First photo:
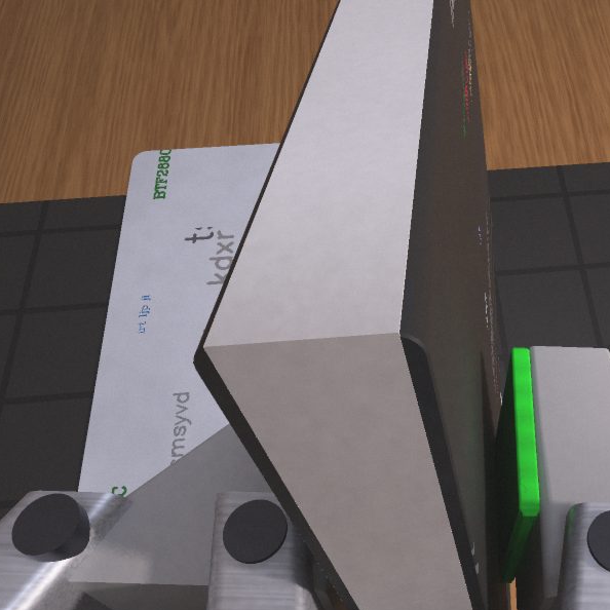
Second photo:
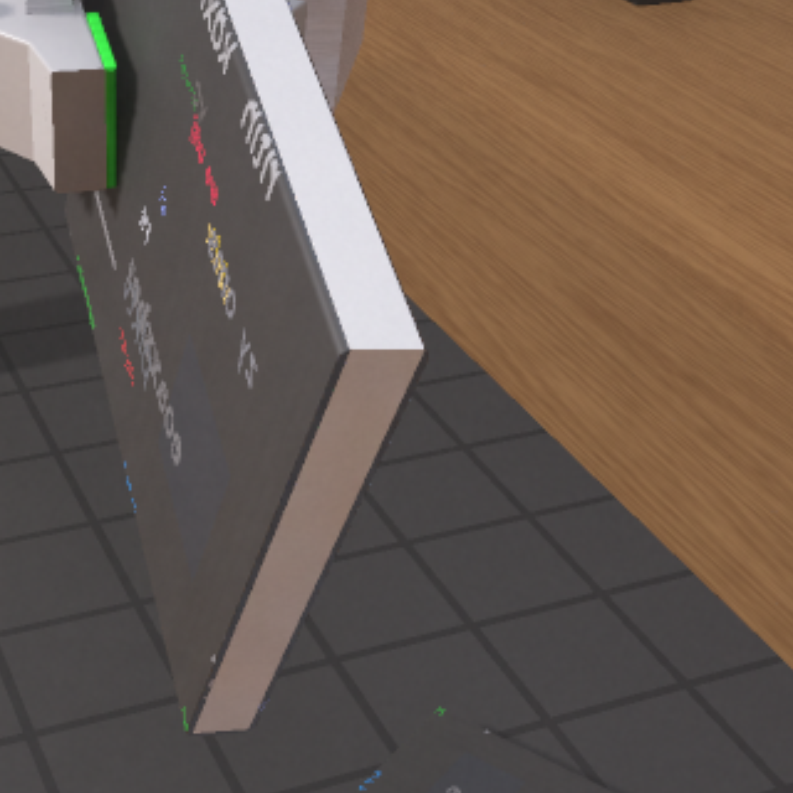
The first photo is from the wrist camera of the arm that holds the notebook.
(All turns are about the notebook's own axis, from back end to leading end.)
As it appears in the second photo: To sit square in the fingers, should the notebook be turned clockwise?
no

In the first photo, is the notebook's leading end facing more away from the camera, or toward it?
away

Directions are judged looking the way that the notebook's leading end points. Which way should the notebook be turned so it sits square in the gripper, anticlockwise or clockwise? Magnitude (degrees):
clockwise, 8.9 degrees

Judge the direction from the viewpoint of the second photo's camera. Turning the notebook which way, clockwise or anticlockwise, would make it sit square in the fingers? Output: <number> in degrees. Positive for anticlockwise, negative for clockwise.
8.9

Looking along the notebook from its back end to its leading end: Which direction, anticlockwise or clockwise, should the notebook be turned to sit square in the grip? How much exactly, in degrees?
clockwise, 8.9 degrees
